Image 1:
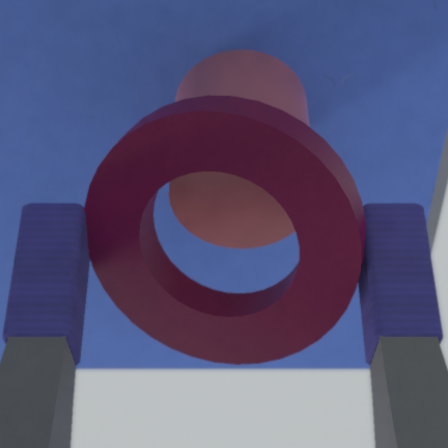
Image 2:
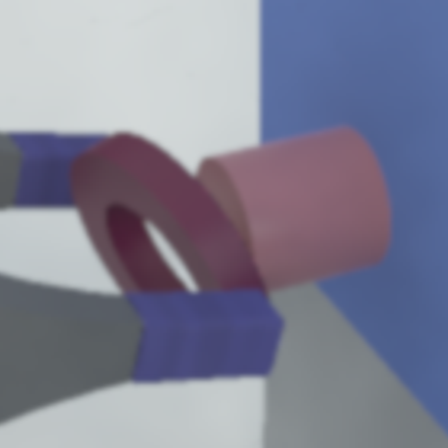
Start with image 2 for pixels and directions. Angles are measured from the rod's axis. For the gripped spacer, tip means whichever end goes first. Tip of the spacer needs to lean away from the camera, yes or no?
No
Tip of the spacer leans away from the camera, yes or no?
Yes
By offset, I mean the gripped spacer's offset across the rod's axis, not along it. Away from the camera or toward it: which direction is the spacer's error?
Toward the camera.
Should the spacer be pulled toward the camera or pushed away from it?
pushed
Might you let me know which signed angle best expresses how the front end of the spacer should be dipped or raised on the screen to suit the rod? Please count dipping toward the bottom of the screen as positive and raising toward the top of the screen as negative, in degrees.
+20°
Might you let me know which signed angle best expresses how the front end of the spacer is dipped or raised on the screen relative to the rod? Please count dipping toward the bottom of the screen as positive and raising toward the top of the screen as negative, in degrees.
-20°
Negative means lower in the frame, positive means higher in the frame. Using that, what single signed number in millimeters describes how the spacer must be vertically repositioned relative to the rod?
+1.2 mm
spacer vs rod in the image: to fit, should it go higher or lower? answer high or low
high
